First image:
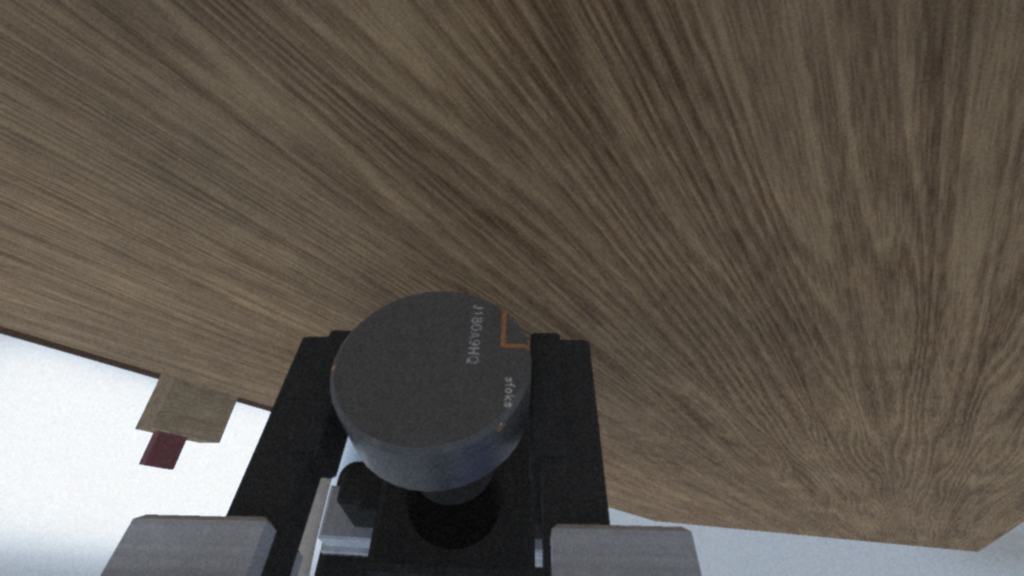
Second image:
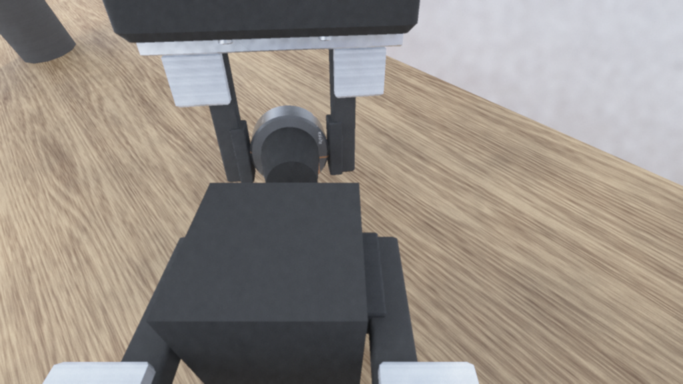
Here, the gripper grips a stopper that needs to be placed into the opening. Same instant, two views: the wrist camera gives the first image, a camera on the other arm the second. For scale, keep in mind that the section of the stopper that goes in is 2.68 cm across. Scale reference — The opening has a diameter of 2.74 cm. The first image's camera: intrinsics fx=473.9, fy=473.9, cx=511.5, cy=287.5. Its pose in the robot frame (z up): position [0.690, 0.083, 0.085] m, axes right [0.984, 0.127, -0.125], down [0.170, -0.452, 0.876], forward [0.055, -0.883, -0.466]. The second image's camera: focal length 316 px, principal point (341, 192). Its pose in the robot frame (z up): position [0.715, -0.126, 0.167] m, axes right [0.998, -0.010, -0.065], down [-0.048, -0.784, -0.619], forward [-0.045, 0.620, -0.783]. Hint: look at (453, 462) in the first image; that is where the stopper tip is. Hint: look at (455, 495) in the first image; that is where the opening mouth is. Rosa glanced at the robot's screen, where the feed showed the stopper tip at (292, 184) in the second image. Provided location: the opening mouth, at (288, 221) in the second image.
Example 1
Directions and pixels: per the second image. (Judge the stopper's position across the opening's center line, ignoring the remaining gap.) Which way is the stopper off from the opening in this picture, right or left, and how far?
Left, 1.1 mm
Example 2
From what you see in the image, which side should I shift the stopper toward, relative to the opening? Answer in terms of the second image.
The right
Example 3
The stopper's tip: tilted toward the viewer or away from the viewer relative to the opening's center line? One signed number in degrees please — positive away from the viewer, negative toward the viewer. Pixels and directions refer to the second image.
-11
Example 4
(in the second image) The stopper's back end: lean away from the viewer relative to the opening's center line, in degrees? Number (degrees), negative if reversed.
11
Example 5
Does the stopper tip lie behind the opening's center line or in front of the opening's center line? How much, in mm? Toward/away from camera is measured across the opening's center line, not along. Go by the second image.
behind, 3.1 mm
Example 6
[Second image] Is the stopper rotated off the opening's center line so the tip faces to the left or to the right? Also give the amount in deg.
right, 7°
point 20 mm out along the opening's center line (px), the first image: (459, 477)
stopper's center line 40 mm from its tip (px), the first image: (433, 368)
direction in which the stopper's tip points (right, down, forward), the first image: [0.01, 0.71, 0.70]
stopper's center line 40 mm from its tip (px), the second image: (289, 142)
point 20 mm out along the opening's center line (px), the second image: (294, 183)
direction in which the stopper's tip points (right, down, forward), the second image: [0.16, 0.55, -0.82]
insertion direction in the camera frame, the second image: [0.00, 0.68, -0.73]
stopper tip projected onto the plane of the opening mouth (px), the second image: (284, 226)
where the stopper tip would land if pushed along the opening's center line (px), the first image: (450, 484)
